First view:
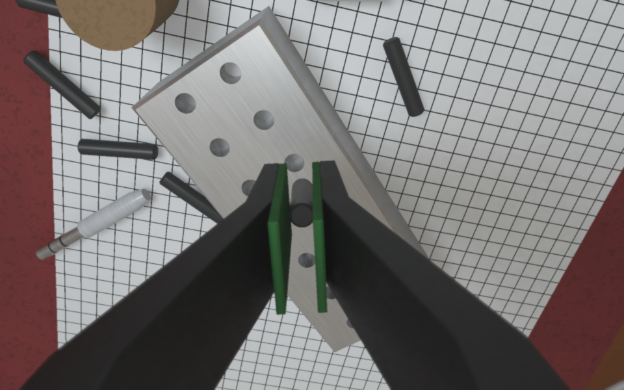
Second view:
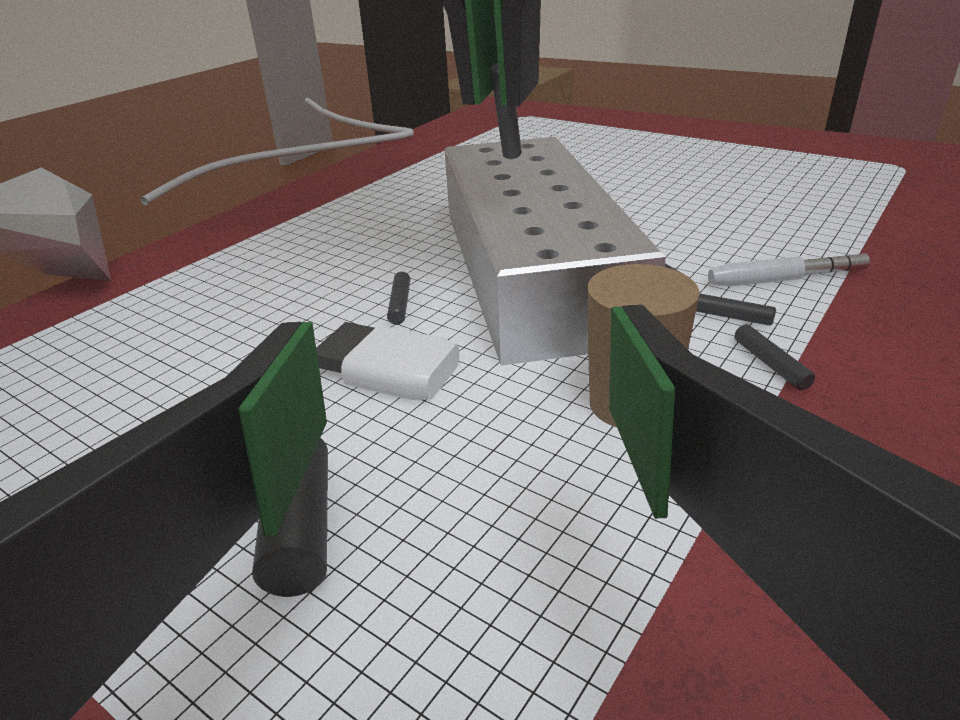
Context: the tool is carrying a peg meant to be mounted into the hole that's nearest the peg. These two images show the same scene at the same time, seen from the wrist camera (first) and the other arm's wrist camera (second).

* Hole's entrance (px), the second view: (522, 210)
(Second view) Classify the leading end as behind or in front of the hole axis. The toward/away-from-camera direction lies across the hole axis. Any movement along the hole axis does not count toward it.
Behind
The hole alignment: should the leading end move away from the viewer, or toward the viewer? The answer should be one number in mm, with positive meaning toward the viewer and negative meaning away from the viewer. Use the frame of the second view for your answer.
1.1
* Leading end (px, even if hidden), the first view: (302, 188)
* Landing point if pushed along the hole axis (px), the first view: (303, 162)
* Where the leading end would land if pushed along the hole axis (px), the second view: (513, 209)
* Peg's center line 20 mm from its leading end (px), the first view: (302, 203)
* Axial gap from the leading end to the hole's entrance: 21.4 mm
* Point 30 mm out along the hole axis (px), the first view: (291, 200)
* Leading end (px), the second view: (512, 155)
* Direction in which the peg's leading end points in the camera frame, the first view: [-0.02, -0.24, 0.97]
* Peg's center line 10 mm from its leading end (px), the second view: (509, 130)
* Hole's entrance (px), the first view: (294, 163)
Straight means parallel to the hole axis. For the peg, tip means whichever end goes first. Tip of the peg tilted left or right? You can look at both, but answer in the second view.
Right
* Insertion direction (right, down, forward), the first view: [0.00, -0.46, 0.89]
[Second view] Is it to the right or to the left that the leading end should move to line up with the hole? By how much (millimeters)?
3.4 mm right
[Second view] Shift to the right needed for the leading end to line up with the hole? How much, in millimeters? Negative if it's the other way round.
3.4
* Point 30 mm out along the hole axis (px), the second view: (521, 132)
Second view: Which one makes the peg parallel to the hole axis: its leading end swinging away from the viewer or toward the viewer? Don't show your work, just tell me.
Toward
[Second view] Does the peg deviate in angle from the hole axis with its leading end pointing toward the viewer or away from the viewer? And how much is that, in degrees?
13 degrees away
